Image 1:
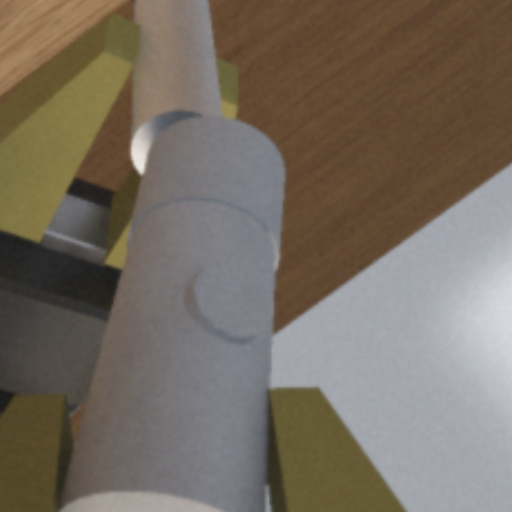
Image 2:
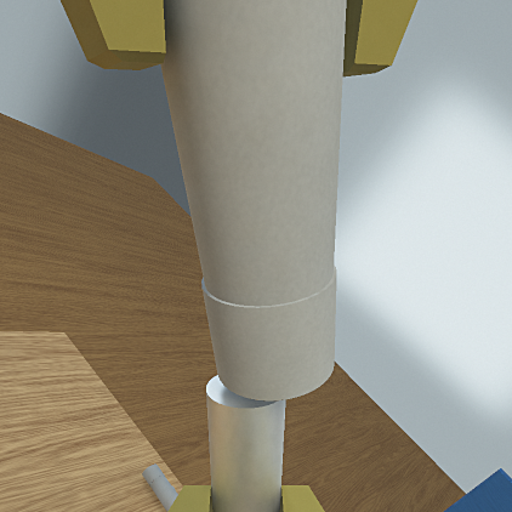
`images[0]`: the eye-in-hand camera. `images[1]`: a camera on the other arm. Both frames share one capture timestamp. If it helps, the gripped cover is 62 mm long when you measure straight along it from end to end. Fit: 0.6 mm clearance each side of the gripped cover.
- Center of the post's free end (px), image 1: [179, 150]
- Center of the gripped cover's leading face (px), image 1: [215, 170]
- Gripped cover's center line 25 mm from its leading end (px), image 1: [197, 287]
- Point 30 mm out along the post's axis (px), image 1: [185, 277]
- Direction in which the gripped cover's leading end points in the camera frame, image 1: [0.13, -0.72, 0.68]
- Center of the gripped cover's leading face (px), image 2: [275, 364]
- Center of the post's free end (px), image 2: [246, 387]
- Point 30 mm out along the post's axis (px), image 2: [246, 222]
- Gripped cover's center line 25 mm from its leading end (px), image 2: [265, 233]
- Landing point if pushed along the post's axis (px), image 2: [274, 383]
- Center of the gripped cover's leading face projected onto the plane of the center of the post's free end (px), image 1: [213, 155]

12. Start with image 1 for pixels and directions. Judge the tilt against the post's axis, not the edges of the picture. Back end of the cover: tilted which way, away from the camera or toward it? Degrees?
Away from the camera, 5°

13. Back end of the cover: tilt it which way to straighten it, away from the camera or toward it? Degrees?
Toward the camera, 5°

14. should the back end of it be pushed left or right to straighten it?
right

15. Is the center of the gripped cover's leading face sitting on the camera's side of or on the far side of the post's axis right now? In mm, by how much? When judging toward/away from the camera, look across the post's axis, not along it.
1.4 mm to the far side

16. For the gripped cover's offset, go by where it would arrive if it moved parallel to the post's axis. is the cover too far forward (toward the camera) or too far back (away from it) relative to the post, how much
too far back, 1.4 mm

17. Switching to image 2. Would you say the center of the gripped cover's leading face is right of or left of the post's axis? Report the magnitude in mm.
5.5 mm right
